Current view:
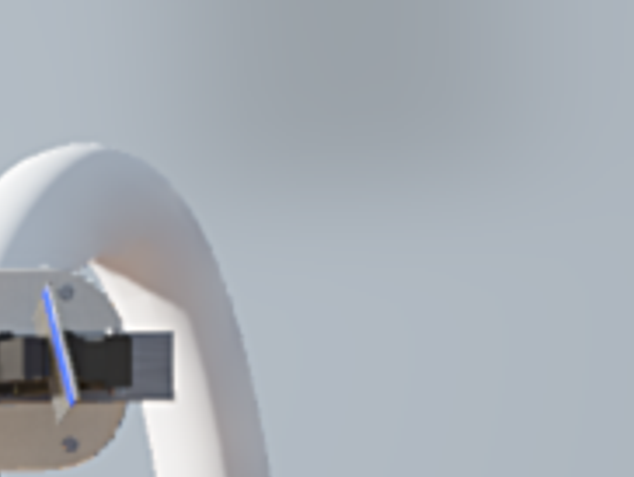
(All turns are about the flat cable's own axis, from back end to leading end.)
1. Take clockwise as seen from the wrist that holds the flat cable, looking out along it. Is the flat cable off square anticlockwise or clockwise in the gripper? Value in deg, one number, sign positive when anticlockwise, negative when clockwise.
-10
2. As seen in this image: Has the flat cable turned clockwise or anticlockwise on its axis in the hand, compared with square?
anticlockwise
